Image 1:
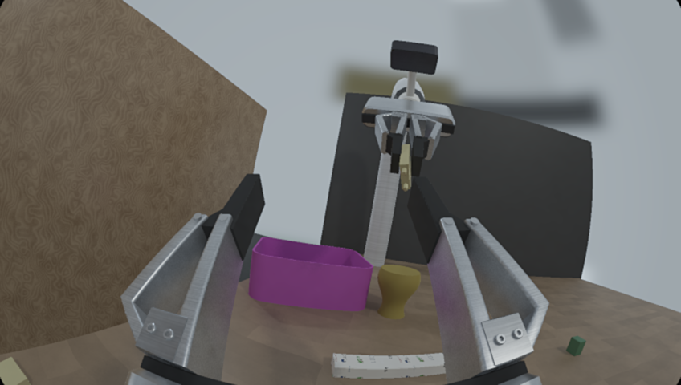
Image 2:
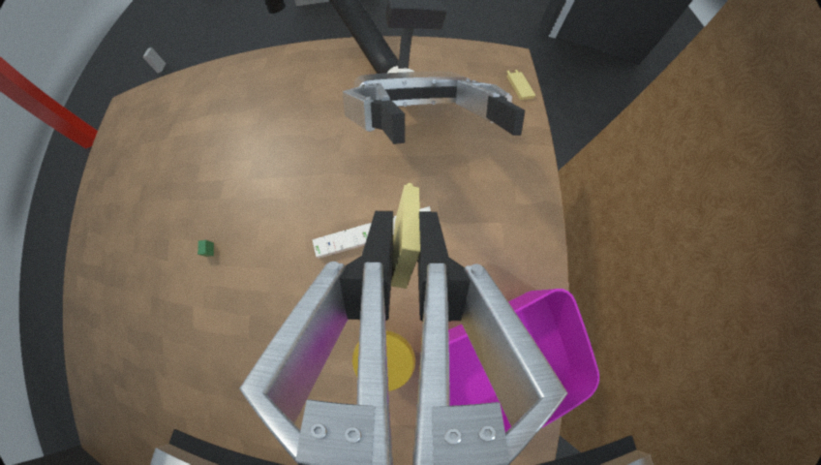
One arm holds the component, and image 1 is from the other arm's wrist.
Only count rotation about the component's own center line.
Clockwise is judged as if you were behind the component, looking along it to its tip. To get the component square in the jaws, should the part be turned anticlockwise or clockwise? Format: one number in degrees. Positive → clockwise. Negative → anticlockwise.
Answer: -12
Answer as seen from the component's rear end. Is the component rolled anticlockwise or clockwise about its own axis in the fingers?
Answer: clockwise
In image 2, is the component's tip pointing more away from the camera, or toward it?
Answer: away
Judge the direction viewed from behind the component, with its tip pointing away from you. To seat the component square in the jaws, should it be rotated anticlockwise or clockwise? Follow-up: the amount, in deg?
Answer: anticlockwise, 12 degrees
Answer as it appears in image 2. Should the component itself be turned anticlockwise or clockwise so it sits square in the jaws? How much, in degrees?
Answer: anticlockwise, 12 degrees
